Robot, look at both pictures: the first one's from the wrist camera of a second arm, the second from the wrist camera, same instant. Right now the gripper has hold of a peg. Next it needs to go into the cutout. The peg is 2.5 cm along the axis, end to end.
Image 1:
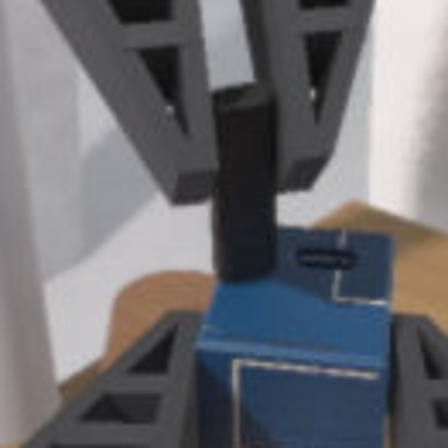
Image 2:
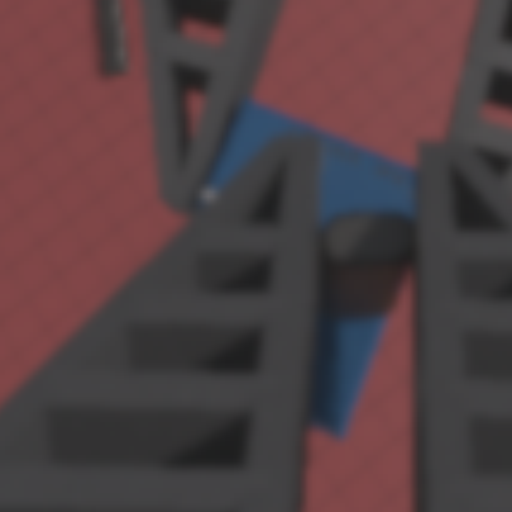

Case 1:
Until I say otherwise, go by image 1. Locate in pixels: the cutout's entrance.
(324, 256)
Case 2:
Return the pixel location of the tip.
(245, 269)
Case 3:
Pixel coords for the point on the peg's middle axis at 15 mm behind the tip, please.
(242, 167)
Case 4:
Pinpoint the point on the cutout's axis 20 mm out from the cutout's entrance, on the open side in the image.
(328, 106)
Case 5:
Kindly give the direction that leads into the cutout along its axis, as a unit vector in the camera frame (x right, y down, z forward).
[-0.01, 0.95, 0.32]
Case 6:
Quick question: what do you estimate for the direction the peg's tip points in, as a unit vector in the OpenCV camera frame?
[0.00, 0.88, 0.47]
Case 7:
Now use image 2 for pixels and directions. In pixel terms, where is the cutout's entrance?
(248, 310)
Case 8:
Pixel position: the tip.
(357, 296)
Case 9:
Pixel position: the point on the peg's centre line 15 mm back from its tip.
(364, 263)
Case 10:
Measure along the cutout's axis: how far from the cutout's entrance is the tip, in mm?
1 mm
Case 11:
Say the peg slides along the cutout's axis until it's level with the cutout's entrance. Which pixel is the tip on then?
(357, 296)
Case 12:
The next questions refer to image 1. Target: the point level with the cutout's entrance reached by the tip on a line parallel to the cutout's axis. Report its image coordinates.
(245, 274)
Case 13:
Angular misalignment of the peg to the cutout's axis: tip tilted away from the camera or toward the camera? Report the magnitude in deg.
9.4 degrees away
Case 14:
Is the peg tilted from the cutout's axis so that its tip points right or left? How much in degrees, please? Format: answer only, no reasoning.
0.5 degrees right
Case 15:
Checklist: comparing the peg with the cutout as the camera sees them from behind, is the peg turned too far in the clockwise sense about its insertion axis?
No
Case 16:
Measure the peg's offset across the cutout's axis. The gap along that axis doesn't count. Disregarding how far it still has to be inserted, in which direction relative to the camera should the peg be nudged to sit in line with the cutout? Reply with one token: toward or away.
away
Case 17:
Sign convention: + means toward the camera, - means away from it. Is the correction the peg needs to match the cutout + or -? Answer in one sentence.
The correction is -.
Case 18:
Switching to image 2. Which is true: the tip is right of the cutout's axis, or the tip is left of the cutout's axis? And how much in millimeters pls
10 mm right
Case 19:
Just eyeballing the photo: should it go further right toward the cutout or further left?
It should go further left.
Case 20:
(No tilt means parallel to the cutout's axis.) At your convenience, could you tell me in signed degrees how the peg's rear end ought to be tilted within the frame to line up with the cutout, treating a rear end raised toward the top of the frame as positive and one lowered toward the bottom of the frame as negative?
-9.0°
